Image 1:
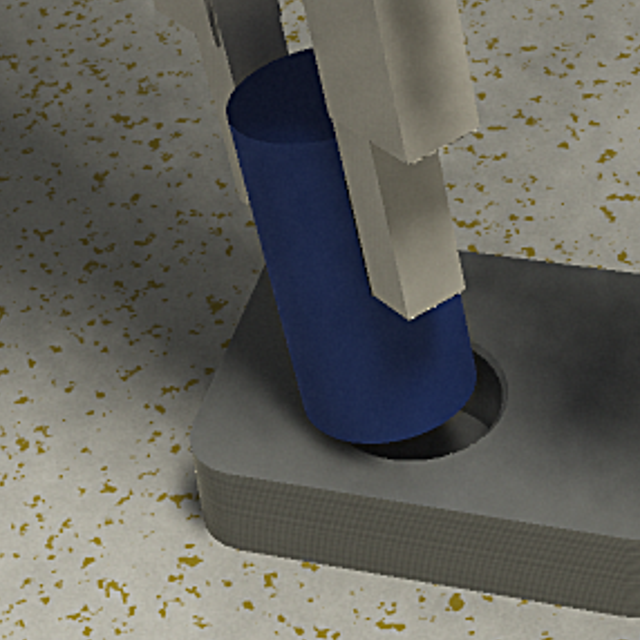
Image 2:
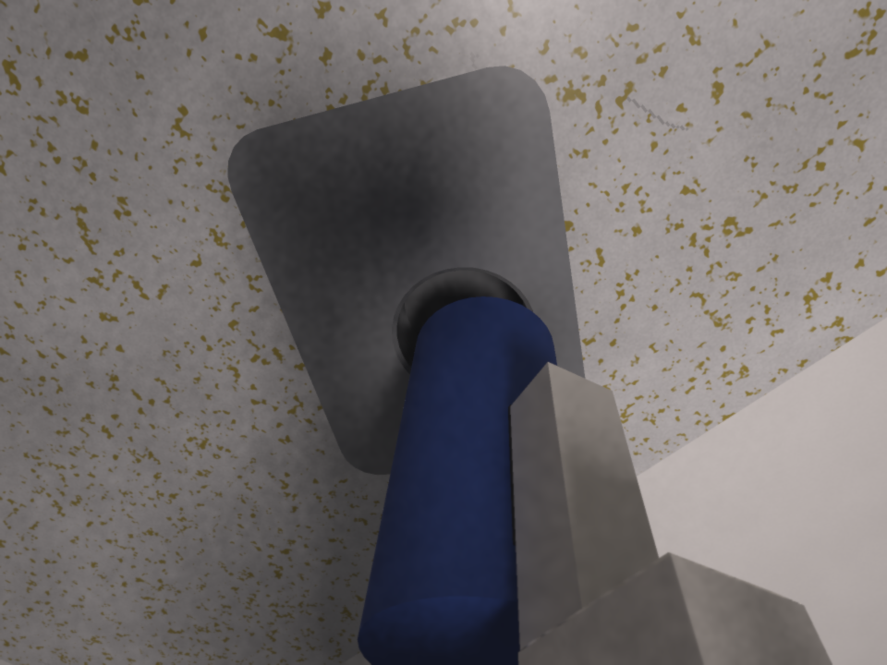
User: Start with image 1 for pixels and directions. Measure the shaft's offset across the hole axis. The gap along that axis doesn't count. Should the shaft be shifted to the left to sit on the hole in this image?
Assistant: No

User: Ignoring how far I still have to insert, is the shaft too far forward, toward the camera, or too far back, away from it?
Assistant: It's too far forward.

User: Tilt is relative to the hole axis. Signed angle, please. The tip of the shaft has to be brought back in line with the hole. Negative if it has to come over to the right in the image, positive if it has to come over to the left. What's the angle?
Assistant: 7°

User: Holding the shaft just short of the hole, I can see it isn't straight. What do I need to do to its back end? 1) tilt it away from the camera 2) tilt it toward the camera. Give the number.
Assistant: 2

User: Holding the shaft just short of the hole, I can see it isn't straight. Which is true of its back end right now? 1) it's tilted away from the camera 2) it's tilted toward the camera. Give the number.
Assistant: 1

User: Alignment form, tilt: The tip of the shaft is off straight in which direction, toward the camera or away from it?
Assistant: The tip is off straight by 7° toward the camera.
